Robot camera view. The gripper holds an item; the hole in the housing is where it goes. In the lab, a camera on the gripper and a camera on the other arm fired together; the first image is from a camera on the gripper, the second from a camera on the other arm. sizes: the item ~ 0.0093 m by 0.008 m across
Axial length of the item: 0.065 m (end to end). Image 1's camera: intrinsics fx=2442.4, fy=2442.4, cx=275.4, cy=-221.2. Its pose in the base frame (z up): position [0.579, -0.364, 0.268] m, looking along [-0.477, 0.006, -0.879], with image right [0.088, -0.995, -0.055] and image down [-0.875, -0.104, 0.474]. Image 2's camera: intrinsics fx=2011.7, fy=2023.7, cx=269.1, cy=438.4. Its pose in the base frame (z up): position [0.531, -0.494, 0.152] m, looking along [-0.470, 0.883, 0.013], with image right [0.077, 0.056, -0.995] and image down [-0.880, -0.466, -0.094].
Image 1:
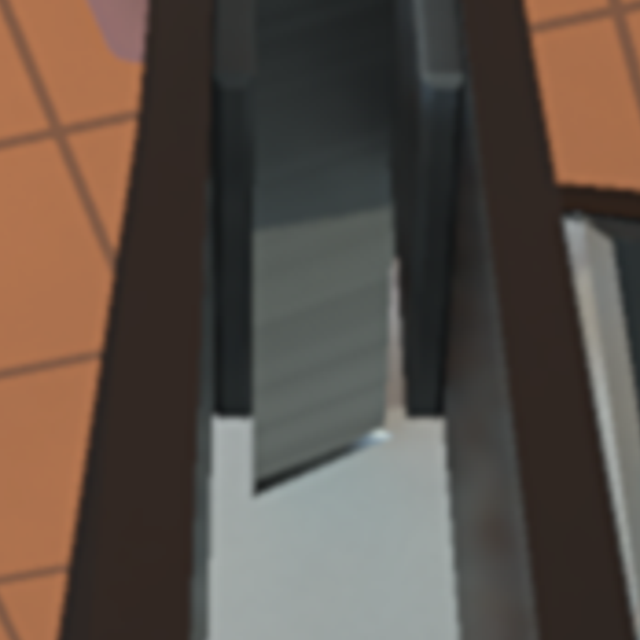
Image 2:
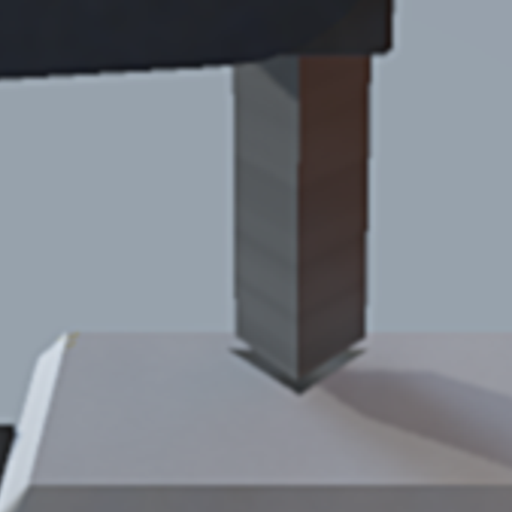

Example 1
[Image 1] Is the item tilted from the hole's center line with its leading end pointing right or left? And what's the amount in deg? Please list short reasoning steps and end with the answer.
Leading end at (299, 424)
30 mm back along its center line: (307, 52)
If it were straight, that would be at (307, 52)
The difference has a component of 0.0 px right
At about 17.87 px/mm, that's 0.0 / 17.87 = 0.0 mm
Its tail end leans asin(0.0 / 30) = 0° that way
=> 0°
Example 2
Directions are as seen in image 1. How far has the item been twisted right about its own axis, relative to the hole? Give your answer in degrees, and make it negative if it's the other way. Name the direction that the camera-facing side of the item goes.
-3
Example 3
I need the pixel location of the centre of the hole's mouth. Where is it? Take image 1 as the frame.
(299, 435)
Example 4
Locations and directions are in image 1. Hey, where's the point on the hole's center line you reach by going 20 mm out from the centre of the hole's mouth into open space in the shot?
(304, 198)
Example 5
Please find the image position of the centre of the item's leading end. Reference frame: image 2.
(299, 351)
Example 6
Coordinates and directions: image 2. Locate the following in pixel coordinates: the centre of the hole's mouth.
(298, 363)
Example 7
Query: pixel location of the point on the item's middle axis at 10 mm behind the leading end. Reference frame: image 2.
(300, 210)
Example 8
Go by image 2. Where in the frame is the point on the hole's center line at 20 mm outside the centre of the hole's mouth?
(300, 75)
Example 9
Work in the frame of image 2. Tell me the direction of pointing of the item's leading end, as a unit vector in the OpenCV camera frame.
[0.00, 0.92, 0.40]
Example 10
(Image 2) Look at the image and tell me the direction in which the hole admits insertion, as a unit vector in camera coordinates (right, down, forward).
[0.00, 0.92, 0.40]
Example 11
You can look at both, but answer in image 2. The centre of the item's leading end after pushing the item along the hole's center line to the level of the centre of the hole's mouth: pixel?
(299, 363)
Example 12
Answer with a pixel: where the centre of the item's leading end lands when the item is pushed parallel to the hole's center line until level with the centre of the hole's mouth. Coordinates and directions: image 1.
(299, 435)
